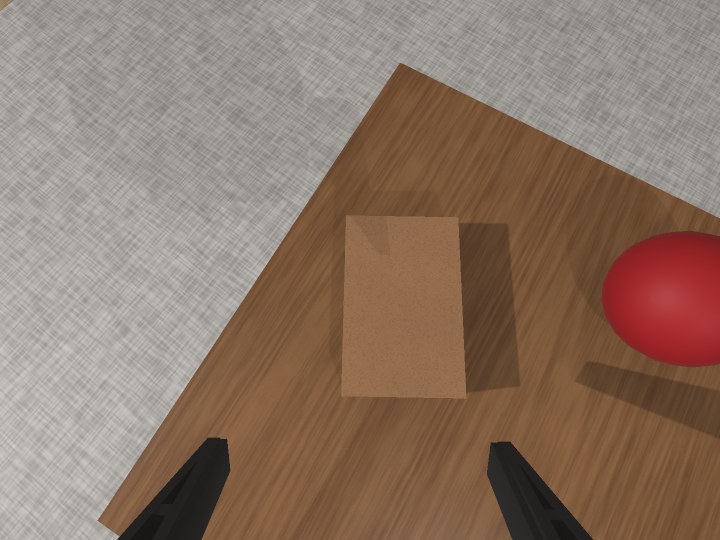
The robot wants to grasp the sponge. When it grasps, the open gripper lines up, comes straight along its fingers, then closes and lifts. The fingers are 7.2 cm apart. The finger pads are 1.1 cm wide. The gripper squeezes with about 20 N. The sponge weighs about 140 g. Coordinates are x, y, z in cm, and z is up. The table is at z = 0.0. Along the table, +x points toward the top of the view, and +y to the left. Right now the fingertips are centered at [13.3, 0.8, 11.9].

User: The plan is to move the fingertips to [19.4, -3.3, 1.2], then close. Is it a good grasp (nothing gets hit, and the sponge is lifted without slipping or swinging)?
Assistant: No
